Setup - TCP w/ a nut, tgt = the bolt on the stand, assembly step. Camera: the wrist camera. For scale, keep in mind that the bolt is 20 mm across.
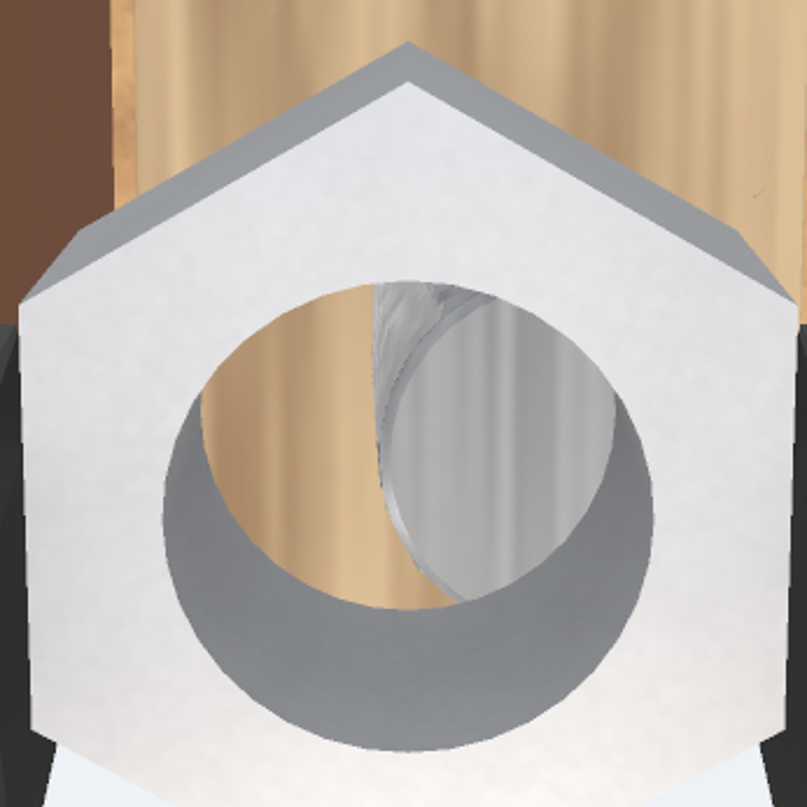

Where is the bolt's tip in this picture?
(567, 458)
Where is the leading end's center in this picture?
(408, 412)
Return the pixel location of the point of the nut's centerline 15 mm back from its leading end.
(408, 506)
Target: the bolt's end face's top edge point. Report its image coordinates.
(569, 283)
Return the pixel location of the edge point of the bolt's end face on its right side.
(744, 457)
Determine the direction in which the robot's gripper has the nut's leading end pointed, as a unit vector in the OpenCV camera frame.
[0.00, -0.18, 0.98]
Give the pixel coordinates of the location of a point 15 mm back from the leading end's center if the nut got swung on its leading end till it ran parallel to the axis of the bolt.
(414, 494)
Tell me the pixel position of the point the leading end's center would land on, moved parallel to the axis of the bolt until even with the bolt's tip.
(407, 401)
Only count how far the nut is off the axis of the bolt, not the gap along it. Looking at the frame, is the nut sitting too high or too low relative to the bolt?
Too high
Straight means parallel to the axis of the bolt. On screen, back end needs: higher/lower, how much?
Higher, 2°
